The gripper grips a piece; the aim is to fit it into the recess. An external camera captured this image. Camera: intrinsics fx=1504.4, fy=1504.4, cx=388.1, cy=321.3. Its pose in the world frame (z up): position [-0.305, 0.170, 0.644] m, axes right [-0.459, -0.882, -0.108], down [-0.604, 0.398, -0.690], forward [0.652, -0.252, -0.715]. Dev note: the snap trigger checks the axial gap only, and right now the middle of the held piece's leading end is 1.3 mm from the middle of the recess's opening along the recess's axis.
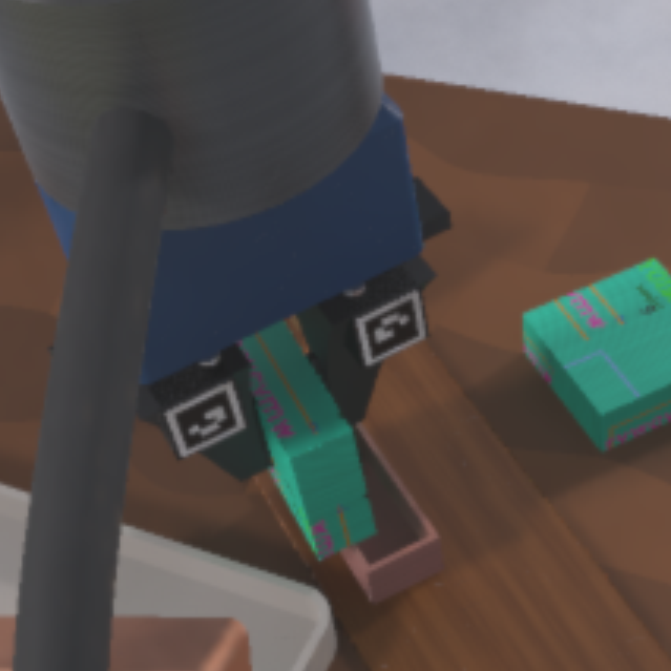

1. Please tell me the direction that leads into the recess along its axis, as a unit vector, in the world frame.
[0.00, 0.00, -1.00]
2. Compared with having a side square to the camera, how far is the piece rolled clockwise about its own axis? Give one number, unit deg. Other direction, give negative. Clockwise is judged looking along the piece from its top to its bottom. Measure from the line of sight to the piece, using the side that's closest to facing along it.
-11.5
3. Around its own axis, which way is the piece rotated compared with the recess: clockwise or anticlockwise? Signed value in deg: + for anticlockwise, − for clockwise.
-1.5
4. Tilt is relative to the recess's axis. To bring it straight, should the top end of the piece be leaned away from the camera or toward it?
Lean it 2.8 degrees away from the camera.
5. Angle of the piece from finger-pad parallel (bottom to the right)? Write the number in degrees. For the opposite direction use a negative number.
0.6
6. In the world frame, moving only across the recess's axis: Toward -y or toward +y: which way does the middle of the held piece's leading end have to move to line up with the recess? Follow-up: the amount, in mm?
-y, 9.9 mm
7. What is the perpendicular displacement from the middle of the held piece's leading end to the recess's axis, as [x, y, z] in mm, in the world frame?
[-6.5, -9.9, 0.0]
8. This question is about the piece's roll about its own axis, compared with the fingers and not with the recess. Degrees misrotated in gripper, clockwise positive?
+2.3°
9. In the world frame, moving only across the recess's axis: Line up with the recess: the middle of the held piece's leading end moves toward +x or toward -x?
-x
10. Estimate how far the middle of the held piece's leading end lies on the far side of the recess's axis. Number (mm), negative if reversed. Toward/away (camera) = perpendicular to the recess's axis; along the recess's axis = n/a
3.4
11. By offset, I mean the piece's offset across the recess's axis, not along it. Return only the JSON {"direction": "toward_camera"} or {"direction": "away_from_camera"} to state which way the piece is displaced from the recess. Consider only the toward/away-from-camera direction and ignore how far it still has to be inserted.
{"direction": "away_from_camera"}
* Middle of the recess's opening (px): [359, 488]
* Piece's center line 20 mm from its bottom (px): [299, 437]
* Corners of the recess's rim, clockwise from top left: [293, 445], [351, 418], [431, 535], [369, 565]
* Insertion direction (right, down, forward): [0.11, 0.69, 0.72]
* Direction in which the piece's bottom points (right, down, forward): [0.12, 0.65, 0.75]
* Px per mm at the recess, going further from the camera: 3.2
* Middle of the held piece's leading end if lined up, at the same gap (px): [359, 485]
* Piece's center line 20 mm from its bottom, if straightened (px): [300, 433]
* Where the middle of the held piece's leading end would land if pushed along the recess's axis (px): [313, 488]
